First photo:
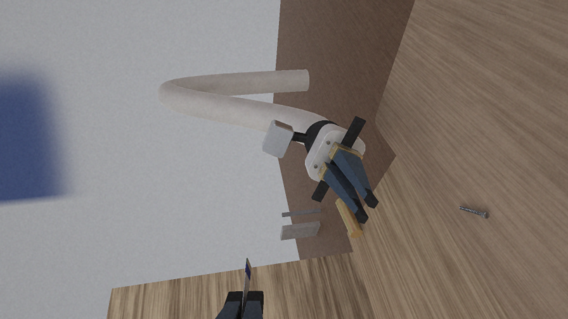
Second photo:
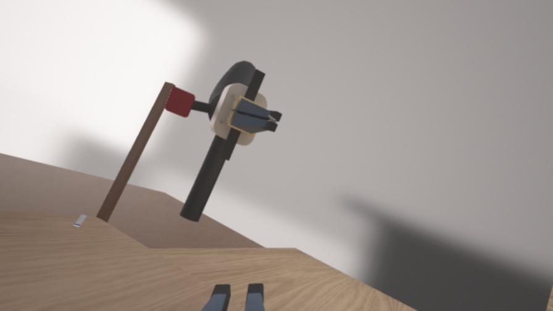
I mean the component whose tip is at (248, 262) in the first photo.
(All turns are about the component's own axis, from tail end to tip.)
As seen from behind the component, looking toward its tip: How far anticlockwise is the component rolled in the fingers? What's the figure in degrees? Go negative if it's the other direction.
13
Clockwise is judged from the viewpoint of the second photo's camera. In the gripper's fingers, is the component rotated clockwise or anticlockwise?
Clockwise
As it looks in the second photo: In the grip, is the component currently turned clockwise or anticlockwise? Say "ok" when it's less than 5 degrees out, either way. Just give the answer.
Clockwise
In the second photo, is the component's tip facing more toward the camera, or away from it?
Toward
